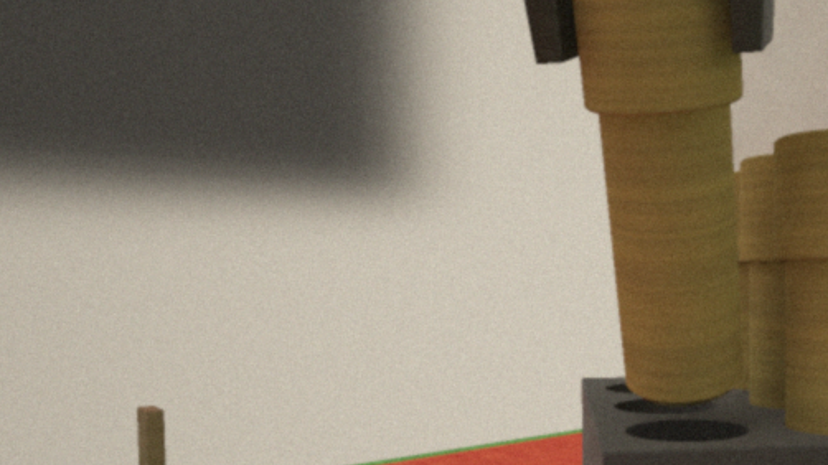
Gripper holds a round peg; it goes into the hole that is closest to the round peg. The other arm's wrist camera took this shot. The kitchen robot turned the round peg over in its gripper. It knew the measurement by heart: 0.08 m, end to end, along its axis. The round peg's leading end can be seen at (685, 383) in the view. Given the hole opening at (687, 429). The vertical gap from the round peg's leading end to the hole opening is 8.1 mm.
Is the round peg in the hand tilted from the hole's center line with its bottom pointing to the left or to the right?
Right
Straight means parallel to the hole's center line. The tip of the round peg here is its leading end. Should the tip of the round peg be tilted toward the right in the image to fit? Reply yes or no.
no
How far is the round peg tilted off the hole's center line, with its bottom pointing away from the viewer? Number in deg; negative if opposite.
19
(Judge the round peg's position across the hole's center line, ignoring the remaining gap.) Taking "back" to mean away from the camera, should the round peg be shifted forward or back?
forward
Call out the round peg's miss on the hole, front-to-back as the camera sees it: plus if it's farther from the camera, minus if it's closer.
+8.4 mm
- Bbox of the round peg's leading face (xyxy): [636, 362, 734, 406]
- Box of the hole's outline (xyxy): [624, 419, 749, 442]
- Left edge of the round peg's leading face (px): (636, 386)
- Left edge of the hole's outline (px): (625, 430)
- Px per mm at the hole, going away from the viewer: 0.9
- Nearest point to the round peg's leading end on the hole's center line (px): (687, 388)
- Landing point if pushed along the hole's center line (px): (685, 422)
